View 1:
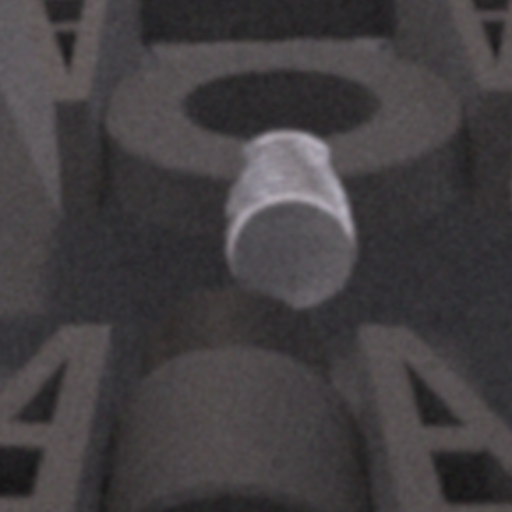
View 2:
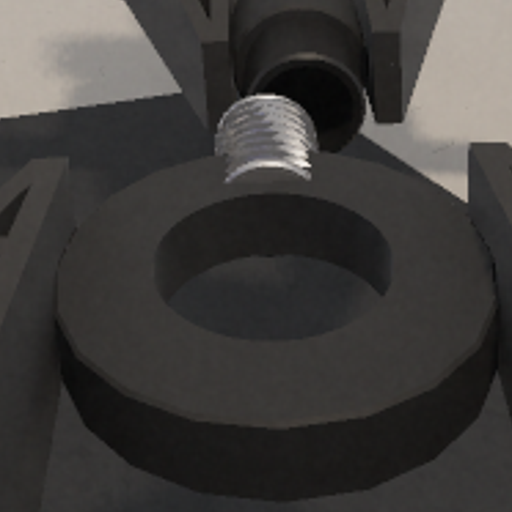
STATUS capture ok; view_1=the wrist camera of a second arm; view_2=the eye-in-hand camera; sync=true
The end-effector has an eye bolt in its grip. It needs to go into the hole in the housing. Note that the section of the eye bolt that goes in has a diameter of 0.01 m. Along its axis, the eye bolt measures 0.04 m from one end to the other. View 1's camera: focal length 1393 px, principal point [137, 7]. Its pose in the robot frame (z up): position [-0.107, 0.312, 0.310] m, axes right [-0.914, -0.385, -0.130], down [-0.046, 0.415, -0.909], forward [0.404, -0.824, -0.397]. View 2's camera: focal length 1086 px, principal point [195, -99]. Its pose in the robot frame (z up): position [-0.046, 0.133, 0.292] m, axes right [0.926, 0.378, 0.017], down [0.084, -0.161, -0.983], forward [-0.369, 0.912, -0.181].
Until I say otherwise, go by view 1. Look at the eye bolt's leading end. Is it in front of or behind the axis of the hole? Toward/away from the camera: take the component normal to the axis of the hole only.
in front
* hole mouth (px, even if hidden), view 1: [234, 369]
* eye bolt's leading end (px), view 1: [291, 254]
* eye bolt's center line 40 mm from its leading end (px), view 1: [274, 73]
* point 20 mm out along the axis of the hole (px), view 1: [233, 237]
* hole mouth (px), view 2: [305, 109]
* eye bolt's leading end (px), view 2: [265, 137]
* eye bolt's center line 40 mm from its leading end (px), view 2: [281, 458]
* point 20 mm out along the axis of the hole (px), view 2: [319, 215]
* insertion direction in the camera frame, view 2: [0.04, -0.29, 0.96]
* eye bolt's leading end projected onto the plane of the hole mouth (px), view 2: [263, 85]
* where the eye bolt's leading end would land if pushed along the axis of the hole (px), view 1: [299, 329]
